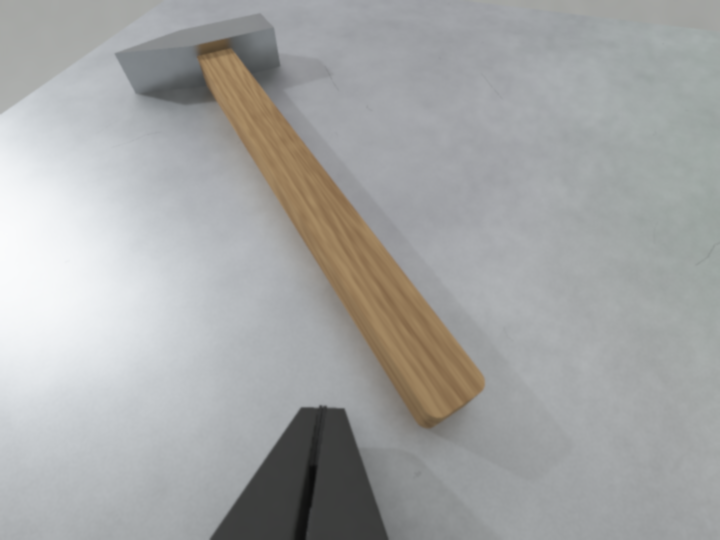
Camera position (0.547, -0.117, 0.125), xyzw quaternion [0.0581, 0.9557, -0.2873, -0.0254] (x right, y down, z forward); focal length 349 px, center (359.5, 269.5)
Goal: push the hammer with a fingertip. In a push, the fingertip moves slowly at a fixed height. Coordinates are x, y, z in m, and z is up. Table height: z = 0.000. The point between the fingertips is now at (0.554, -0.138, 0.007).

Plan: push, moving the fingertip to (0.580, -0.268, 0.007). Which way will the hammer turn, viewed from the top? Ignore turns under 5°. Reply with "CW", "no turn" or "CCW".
no turn

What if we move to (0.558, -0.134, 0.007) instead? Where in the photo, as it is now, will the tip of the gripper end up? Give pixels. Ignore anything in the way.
(313, 440)

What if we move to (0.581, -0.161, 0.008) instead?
(241, 362)
